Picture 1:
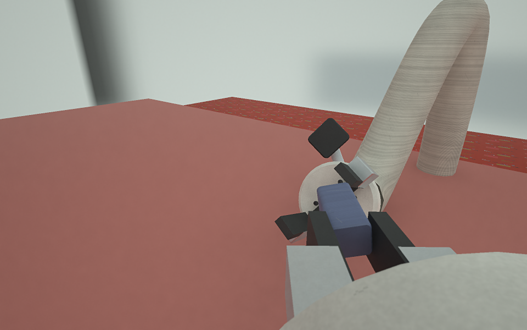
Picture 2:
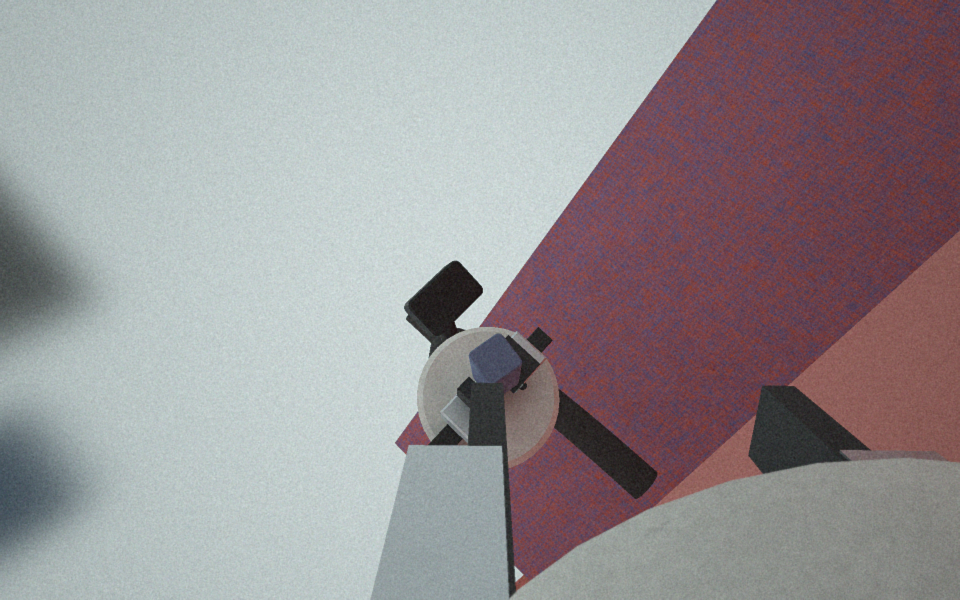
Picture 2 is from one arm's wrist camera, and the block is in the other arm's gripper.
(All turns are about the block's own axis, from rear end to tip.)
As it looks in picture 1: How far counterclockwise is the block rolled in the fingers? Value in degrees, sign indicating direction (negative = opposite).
11.4
